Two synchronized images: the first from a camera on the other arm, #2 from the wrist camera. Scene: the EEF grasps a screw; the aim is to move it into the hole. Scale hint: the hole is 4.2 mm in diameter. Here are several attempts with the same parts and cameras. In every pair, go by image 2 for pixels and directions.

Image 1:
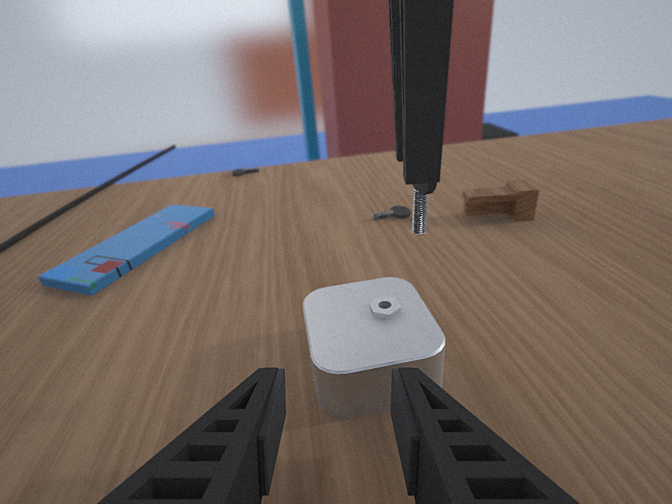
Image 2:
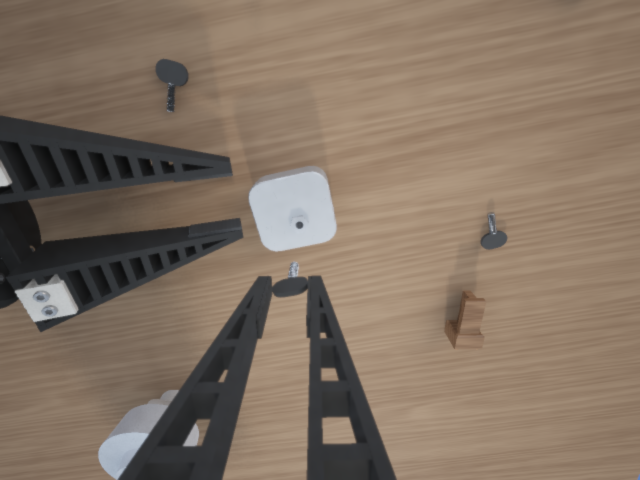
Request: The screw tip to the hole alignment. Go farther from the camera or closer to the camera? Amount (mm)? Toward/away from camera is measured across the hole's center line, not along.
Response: 10.1 mm closer
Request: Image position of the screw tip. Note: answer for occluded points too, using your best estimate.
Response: [294, 265]
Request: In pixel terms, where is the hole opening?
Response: [299, 225]
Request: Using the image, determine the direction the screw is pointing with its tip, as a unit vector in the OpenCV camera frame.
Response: [0.01, -0.42, 0.91]
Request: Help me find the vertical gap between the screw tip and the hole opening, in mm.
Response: 25.6

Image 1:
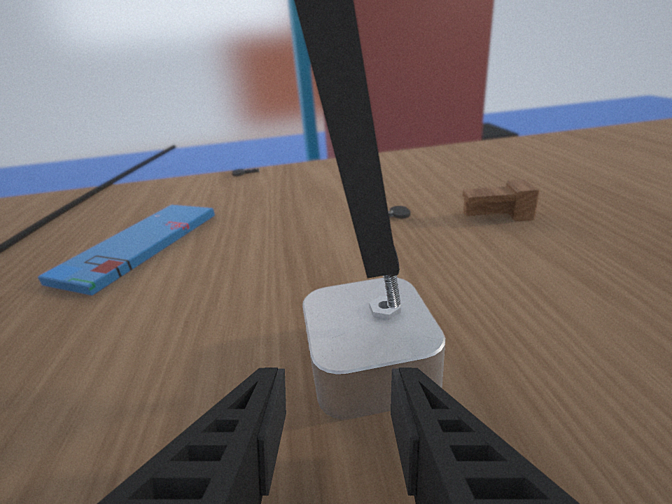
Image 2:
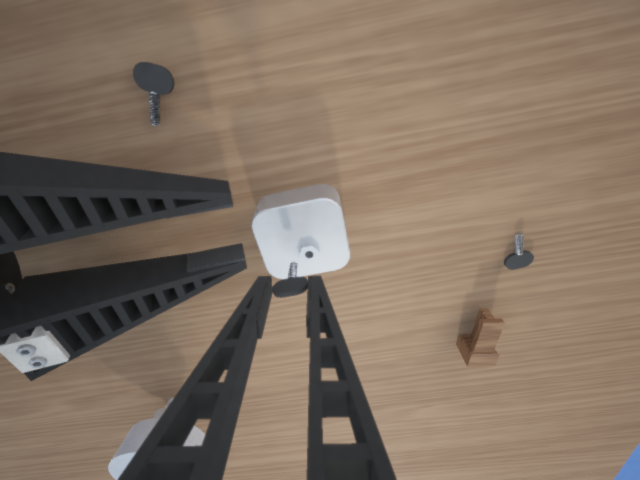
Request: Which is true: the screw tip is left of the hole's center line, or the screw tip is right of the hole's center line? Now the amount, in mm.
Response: 6.7 mm left
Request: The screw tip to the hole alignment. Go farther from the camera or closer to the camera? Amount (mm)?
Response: 2.9 mm closer
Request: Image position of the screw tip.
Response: [294, 265]
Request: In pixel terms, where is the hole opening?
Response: [309, 254]
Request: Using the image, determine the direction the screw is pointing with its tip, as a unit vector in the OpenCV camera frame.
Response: [0.00, -0.42, 0.91]
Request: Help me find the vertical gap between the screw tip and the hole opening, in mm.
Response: 5.1

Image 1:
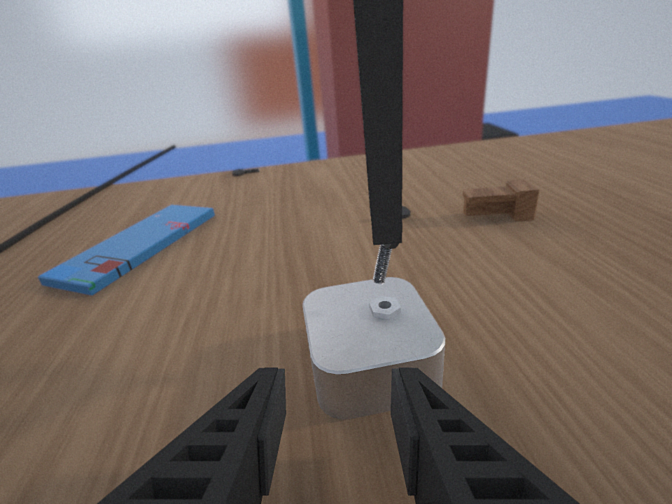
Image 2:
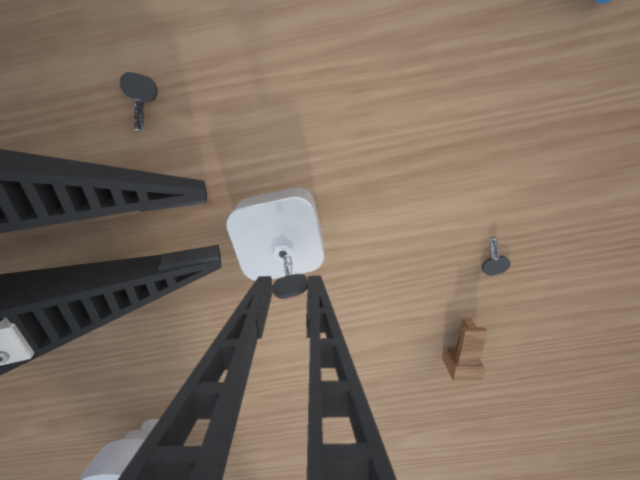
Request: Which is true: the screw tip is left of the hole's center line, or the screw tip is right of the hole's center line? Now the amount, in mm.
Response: 2.4 mm right
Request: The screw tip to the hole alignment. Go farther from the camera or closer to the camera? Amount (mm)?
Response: 2.3 mm farther
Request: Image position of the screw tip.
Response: [287, 257]
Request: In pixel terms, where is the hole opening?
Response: [282, 254]
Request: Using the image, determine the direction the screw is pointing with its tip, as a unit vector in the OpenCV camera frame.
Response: [-0.15, -0.60, 0.79]
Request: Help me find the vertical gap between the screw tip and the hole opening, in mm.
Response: 7.0
